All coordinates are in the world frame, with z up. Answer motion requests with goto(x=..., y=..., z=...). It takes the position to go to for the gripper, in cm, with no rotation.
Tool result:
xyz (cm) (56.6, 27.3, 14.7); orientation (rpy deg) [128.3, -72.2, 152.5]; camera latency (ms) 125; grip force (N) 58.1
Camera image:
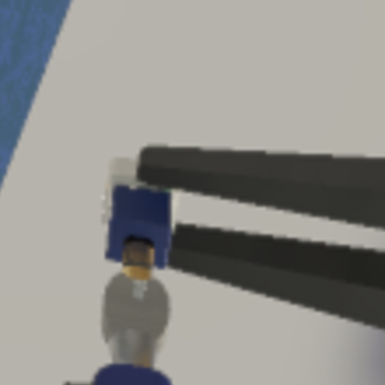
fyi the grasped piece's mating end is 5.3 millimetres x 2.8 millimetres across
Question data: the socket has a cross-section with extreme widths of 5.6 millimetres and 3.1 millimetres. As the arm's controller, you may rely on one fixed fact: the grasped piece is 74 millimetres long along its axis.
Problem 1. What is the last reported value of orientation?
[128.3, -72.2, 152.5]
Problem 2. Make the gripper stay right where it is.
goto(x=56.6, y=27.3, z=14.7)
